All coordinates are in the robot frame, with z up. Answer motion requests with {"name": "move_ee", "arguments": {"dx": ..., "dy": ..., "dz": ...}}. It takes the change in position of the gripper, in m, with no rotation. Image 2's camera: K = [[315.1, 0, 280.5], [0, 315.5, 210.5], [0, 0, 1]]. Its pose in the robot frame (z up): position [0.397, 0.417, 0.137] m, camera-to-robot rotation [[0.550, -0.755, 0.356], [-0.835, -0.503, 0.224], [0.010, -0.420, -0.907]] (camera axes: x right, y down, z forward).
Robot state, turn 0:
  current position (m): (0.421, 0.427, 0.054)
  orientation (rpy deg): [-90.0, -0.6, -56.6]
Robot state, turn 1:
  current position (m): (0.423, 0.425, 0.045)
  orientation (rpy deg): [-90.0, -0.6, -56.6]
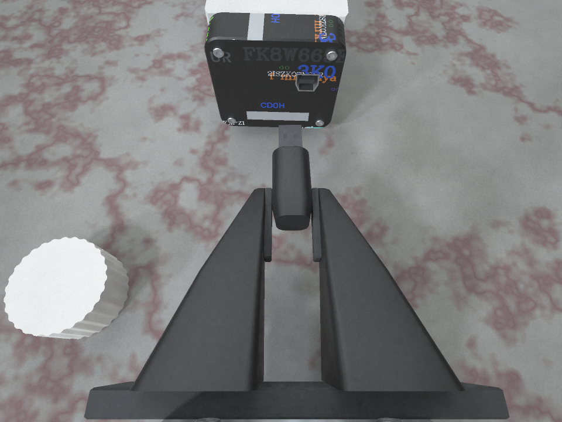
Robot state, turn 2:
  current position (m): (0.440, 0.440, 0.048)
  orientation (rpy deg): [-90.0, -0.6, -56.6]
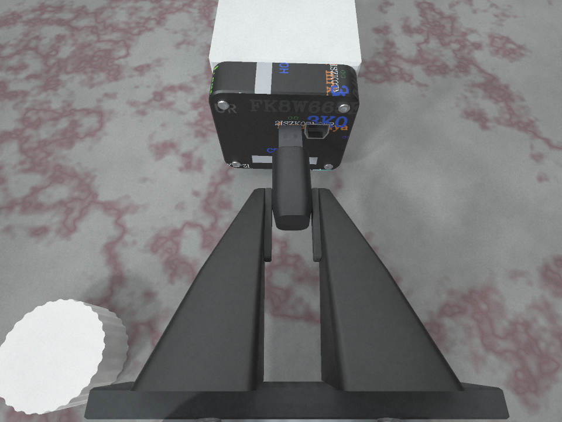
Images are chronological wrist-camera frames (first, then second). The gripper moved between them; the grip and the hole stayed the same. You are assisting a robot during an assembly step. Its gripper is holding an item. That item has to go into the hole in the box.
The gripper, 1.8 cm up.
{"name": "move_ee", "arguments": {"dx": 0.000, "dy": 0.000, "dz": 0.018}}
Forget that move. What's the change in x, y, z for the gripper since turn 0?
(0.019, 0.013, -0.006)
